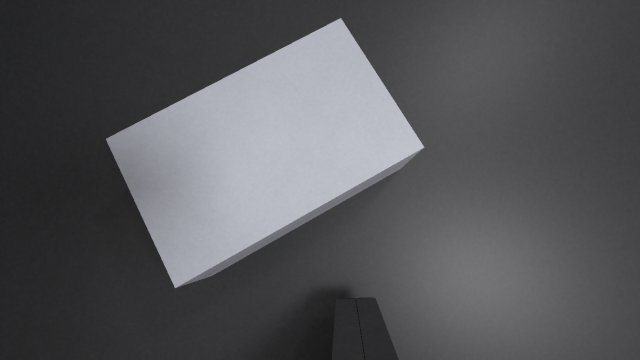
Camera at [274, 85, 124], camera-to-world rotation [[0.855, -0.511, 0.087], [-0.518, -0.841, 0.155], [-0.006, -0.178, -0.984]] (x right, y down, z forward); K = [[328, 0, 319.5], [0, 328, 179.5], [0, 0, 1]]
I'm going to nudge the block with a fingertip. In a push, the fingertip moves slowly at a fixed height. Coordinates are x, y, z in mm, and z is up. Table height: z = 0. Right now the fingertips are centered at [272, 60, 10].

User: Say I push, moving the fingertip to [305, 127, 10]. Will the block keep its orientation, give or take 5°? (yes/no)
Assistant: no

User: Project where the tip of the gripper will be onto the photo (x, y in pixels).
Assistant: [333, 96]

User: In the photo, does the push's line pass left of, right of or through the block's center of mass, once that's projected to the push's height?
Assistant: Right of it
